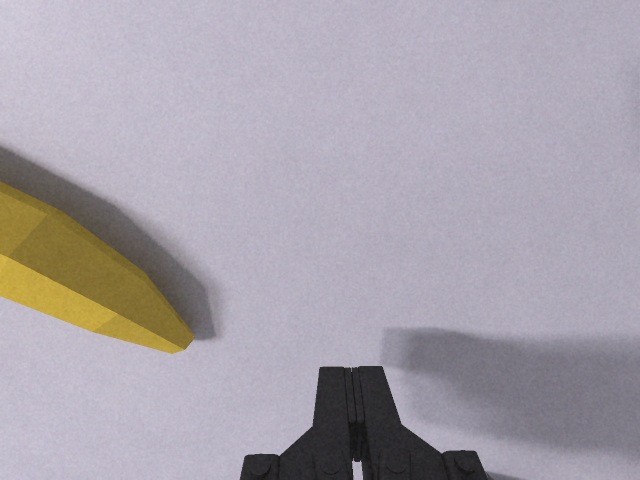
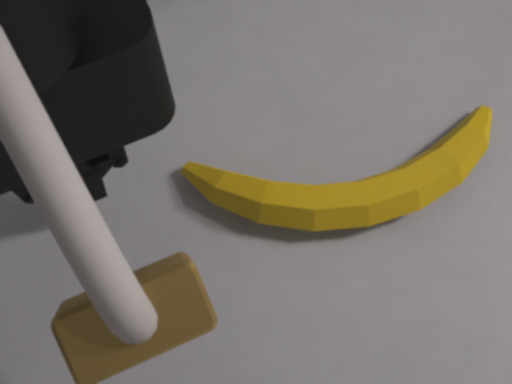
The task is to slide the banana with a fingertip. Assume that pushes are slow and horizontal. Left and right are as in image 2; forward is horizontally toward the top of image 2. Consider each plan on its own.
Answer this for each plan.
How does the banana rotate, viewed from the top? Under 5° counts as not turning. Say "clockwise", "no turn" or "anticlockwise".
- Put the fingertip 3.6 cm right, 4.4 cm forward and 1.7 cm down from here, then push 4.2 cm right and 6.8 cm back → anticlockwise
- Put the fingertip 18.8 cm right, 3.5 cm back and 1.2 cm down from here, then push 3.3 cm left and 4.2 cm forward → anticlockwise
